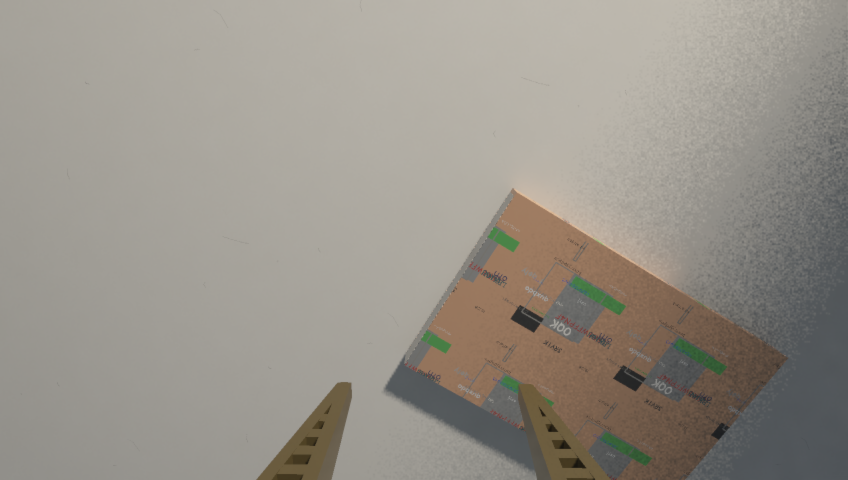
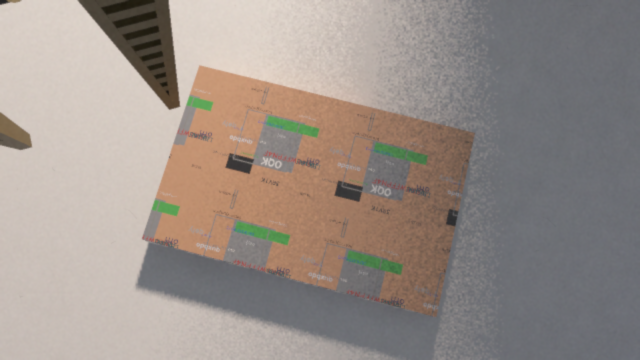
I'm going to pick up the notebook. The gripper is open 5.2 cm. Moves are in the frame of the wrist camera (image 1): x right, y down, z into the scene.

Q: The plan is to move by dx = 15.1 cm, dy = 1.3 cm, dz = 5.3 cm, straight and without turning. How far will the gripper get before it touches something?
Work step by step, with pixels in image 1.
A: Path of the gripper's tip: (434, 390) to (800, 387)
Height above the table: 9.0 cm to 3.8 cm
Nothing is in the way.
Answer: All the way

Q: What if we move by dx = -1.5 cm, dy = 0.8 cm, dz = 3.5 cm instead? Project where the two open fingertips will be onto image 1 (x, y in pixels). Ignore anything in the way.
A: (325, 385) and (463, 386)

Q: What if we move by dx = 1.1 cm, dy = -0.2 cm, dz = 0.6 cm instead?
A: (388, 379) and (549, 380)

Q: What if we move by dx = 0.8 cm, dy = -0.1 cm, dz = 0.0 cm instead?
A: (377, 385) and (544, 387)

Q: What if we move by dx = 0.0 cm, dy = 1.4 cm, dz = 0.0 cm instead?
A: (351, 434) and (518, 436)
